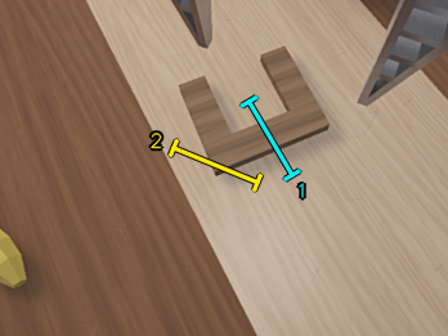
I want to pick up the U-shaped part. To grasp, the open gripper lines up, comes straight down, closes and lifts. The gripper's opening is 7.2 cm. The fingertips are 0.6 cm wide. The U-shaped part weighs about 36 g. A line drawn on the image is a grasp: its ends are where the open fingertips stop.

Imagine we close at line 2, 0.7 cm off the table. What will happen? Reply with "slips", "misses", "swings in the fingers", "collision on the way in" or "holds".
slips
